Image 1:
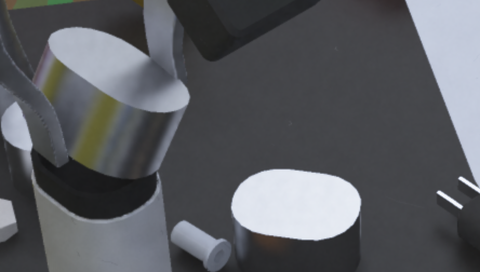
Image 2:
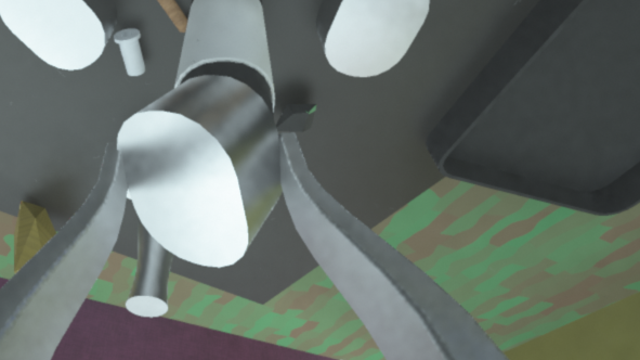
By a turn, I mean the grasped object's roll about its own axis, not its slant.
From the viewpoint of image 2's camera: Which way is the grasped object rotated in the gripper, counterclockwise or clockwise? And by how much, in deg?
11° counterclockwise

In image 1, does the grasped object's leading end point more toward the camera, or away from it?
Away

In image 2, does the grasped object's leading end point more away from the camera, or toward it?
Away
